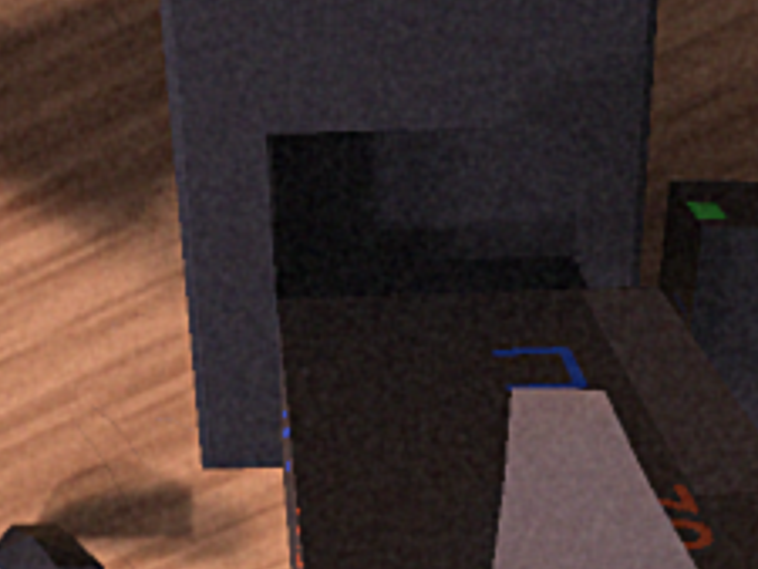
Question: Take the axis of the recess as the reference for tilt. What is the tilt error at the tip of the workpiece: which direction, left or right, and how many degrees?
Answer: Left, 3.1°

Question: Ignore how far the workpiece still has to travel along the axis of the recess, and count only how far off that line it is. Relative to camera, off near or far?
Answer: Far

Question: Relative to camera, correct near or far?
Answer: Near
